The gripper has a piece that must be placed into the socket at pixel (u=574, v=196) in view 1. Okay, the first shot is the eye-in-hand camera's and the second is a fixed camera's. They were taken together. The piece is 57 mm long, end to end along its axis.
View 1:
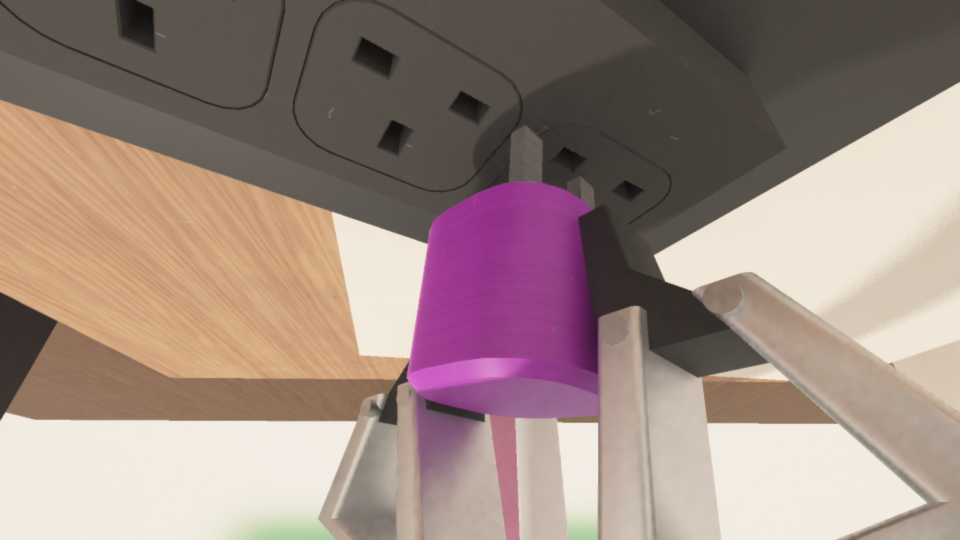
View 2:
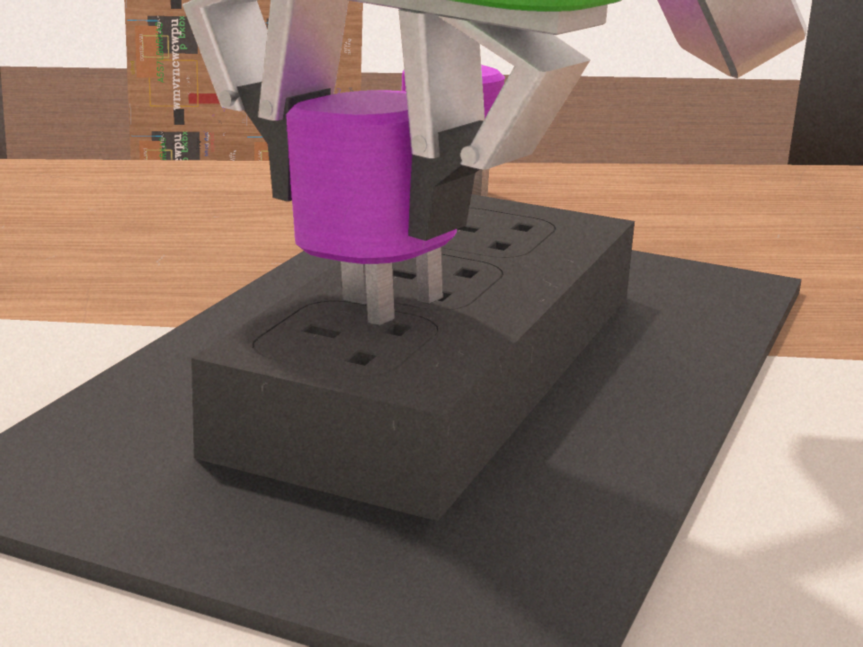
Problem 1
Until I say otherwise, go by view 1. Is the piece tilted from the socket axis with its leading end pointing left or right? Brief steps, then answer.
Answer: Leading end at (525, 177)
50 mm back along its center line: (518, 367)
If it were straight, that would be at (539, 363)
The difference has a component of 22.0 px left
At about 4.96 px/mm, that's 22.0 / 4.96 = 4.4 mm
Its back end leans asin(4.4 / 50) = 5° that way, so its leading end points right
=> Right

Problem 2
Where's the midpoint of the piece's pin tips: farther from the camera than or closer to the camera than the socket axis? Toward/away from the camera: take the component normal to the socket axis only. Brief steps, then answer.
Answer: View 1: leading end at (525, 177), socket at (574, 196)
View 2: leading end at (379, 305), socket at (347, 336)
Let g be the gap along the axis, d the offset away from view 1's camera, and s the offset to the right in view 1
s ≈ -12.6 mm
In view 1 it looks -7.3 mm out along the axis: 0.76 g + 0.65 d + 0.04 s = -7.3
In view 2 it looks 8.7 mm across the axis (right is positive): -0.95 d + 0.32 s = 8.7
Solving: g = 2.5 mm, d = -13.4 mm
=> Closer

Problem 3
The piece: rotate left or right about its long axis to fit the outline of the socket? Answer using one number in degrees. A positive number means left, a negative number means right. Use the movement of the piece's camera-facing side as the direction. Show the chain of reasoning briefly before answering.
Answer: Across its leading end, its midline runs from (492, 194) to (562, 157)
Matched to the socket, that would run from (500, 199) to (554, 151)
So it's rolled about 14° right
=> 14

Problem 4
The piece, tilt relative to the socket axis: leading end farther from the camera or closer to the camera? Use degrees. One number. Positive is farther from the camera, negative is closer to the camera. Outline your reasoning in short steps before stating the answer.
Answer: If it were straight, the piece would be seen about 46° from end-on
It's seen about 50° from end-on
Its back end leans 50 - 46 = 4° farther from the camera, so its leading end points closer to the camera
=> -4
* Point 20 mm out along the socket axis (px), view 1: (584, 255)
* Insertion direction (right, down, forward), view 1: [0.00, -0.85, 0.52]
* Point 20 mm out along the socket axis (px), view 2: (349, 265)
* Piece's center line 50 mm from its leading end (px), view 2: (370, 127)
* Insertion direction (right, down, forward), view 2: [-0.04, 0.93, 0.38]
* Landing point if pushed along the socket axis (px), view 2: (379, 314)
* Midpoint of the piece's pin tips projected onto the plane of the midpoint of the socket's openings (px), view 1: (524, 170)

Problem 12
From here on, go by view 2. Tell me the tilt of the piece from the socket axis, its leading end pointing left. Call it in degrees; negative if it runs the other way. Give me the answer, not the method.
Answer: -4

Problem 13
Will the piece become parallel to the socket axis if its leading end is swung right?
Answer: No

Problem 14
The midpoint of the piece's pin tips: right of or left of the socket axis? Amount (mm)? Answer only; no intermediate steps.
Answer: Right, 8.5 mm

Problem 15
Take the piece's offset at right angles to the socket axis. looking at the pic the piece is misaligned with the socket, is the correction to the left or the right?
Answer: to the left
